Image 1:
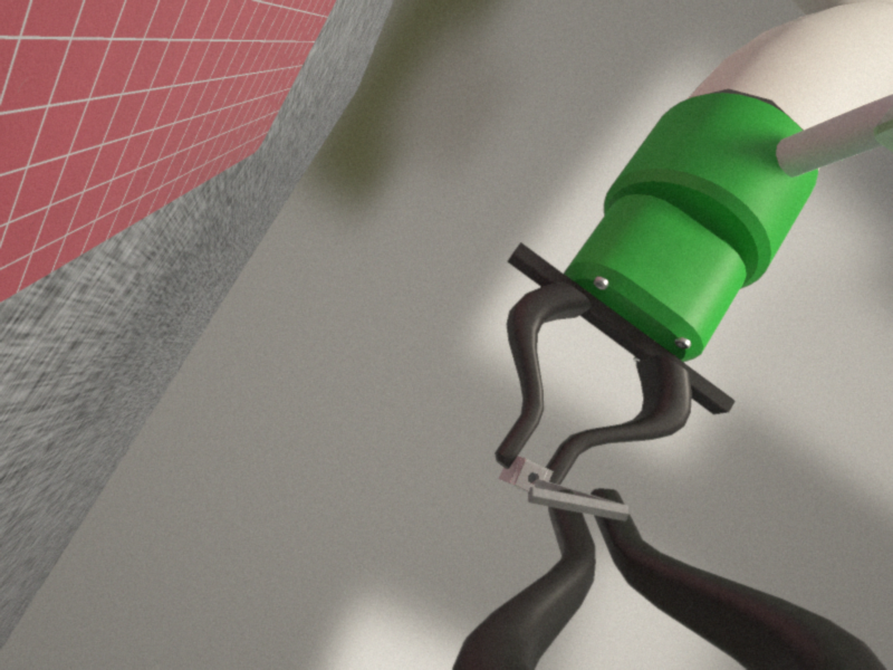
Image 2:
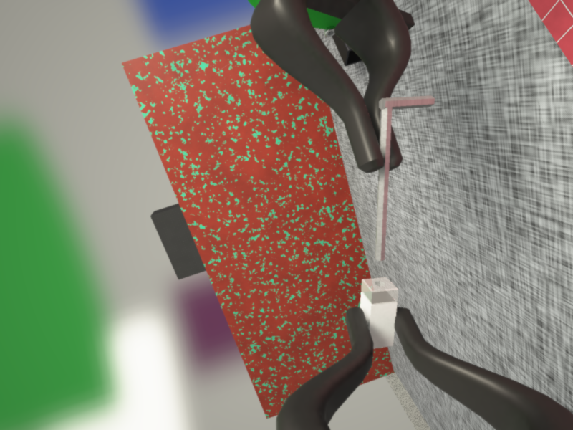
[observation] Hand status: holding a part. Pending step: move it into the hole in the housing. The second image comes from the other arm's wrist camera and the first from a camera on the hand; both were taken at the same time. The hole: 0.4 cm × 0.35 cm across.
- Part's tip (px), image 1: (539, 484)
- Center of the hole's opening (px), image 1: (533, 478)
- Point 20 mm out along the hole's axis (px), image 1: (552, 484)
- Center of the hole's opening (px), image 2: (379, 283)
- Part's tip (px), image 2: (379, 259)
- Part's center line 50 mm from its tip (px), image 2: (386, 110)
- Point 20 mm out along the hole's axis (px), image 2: (383, 230)
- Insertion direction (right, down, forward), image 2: [0.01, 0.95, 0.31]
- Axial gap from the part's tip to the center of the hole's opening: 8.8 mm
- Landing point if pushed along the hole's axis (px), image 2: (378, 281)
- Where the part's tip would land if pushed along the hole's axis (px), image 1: (531, 482)
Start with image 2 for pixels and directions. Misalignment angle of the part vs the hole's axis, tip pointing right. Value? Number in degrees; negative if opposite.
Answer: 1
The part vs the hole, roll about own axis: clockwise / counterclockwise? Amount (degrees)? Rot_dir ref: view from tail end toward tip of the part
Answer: Counterclockwise, 15 deg
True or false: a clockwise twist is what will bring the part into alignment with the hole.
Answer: True
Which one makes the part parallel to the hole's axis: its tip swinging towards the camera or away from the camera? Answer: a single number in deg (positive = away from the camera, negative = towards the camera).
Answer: -1
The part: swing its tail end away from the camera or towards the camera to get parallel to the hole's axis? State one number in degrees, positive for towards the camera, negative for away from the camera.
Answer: -1
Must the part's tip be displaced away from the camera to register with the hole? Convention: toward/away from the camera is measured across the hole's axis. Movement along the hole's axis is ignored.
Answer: No
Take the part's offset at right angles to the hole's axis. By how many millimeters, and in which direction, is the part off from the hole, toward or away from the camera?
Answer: 1.2 mm away from the camera
